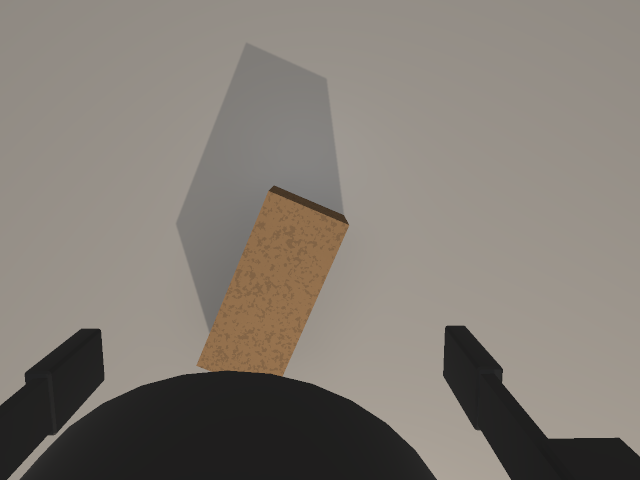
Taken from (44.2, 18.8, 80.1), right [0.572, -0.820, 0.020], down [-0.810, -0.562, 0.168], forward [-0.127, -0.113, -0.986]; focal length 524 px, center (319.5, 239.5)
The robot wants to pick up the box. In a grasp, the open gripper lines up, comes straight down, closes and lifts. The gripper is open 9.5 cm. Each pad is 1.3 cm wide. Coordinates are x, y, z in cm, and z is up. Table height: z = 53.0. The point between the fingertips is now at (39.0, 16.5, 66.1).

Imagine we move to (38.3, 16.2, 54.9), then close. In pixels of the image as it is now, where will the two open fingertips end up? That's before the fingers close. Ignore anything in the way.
(188, 280) and (381, 278)

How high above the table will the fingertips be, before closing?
1.9 cm

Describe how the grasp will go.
It's held firmly, and lifts cleanly.

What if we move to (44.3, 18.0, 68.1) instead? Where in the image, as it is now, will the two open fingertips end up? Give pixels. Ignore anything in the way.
(134, 167) and (553, 166)

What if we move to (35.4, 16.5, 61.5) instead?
(101, 381) and (355, 379)
